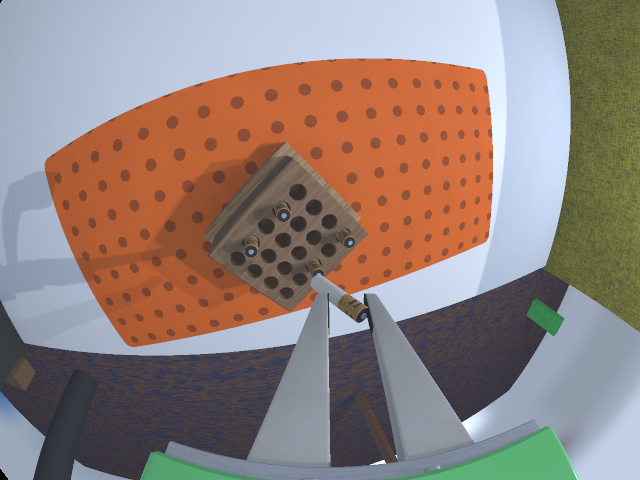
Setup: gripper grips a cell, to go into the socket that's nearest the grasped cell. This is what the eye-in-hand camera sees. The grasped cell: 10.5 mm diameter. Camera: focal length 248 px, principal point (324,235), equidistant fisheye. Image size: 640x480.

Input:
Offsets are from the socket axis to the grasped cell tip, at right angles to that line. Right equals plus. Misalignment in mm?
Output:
3.7 mm

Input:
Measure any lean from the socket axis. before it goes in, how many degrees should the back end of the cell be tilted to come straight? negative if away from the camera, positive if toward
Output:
+9°

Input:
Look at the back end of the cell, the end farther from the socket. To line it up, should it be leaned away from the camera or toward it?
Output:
Toward it

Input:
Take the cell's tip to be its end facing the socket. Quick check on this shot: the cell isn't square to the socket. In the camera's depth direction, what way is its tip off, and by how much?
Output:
Toward the camera, 9°

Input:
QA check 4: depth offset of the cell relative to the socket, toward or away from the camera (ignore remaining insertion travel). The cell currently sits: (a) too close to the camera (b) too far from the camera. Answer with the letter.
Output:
b

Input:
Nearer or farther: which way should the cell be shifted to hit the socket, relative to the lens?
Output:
Nearer

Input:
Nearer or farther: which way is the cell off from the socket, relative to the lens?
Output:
Farther

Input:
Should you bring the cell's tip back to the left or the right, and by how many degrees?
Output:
The right, 20°

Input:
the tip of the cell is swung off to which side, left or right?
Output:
left

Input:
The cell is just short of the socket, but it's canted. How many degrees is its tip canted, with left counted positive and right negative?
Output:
+20°
